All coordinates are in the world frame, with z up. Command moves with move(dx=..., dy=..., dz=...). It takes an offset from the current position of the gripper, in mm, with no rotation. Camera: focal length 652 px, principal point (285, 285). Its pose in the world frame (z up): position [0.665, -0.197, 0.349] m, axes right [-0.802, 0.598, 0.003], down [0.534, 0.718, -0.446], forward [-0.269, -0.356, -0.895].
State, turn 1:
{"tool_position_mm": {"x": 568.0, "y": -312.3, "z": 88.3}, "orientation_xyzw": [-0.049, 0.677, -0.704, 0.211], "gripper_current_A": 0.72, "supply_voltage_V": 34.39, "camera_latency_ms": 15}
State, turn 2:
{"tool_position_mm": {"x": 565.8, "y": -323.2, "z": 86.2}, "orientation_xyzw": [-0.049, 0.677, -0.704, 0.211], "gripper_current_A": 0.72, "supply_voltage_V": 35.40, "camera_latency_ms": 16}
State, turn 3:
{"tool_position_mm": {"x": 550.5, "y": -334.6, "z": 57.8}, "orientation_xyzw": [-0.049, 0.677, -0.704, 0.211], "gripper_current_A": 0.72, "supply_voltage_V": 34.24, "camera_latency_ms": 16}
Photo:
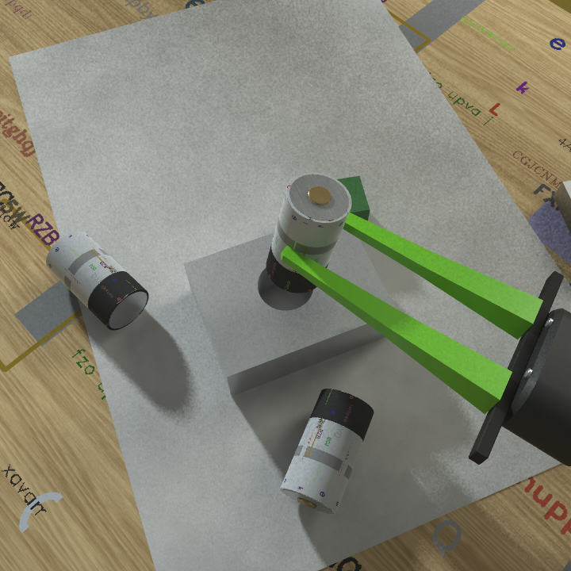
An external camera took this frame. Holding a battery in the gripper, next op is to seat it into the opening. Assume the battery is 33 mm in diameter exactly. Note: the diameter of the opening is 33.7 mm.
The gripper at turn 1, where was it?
{"x": 568.0, "y": -312.3, "z": 88.3}
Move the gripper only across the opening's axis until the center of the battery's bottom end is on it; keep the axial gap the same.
move(dx=2.4, dy=-5.2, dz=0.0)
